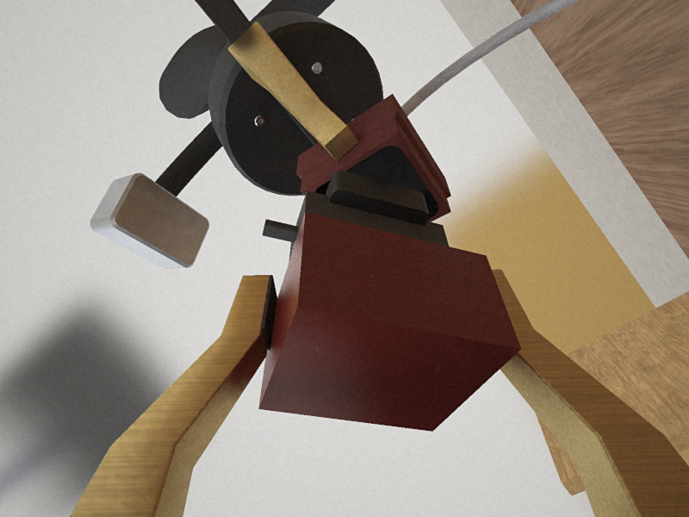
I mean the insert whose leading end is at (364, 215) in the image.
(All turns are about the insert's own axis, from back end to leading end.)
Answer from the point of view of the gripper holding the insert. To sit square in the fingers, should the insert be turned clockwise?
no
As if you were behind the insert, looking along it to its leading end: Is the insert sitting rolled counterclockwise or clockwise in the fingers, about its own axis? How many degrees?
19° clockwise
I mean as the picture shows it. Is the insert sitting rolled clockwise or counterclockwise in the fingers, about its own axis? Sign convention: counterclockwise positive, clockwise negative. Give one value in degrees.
-19
